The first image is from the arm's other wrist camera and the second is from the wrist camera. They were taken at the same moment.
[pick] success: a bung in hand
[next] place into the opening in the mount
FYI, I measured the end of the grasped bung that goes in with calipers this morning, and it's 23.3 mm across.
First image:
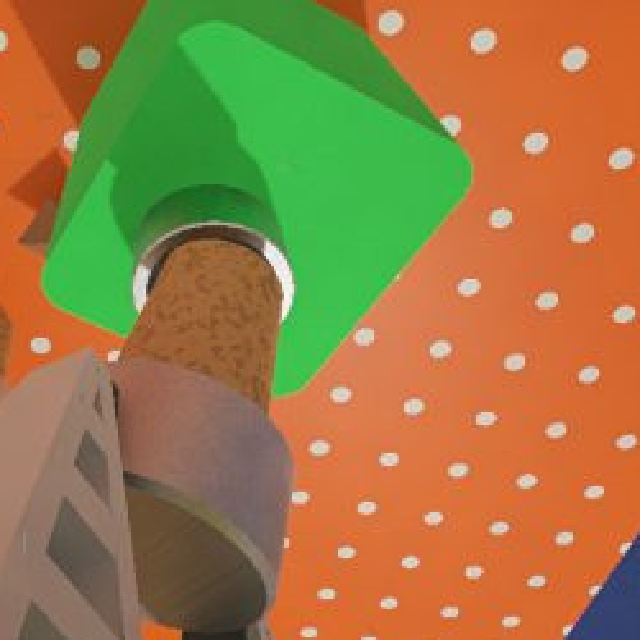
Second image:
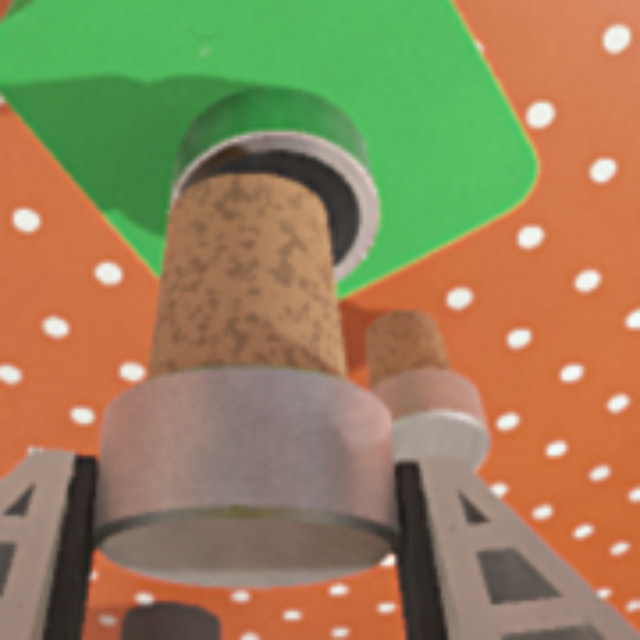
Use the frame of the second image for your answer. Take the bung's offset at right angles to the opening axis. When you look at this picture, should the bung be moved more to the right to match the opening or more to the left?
right
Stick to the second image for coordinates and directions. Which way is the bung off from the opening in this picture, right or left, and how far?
Left, 3.6 mm
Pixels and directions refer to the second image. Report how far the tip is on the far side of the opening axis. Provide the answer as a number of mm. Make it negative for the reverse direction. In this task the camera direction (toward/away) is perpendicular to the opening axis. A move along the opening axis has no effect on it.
-3.6
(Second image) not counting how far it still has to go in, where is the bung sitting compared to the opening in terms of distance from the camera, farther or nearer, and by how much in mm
nearer, 3.6 mm
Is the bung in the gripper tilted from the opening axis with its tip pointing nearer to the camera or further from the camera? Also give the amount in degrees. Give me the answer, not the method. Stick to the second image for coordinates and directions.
Nearer, 18 degrees
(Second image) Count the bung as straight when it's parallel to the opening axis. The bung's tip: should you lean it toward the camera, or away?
away
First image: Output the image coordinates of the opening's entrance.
[212, 292]
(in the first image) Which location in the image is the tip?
[222, 286]
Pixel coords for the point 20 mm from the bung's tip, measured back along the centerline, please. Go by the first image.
[192, 384]
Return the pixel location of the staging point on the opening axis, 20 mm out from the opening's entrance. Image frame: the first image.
[220, 377]
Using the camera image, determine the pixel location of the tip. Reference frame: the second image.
[247, 222]
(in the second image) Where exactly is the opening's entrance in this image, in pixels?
[274, 223]
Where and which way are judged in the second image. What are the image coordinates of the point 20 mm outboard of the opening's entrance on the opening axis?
[279, 319]
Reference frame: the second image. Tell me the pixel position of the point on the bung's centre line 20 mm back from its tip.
[247, 356]
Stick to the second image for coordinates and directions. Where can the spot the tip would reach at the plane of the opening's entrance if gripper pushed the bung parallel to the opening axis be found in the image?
[247, 203]
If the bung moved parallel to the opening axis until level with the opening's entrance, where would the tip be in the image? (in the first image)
[220, 269]
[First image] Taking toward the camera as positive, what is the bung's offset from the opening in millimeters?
4.8 mm
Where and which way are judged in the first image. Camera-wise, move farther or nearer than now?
Farther
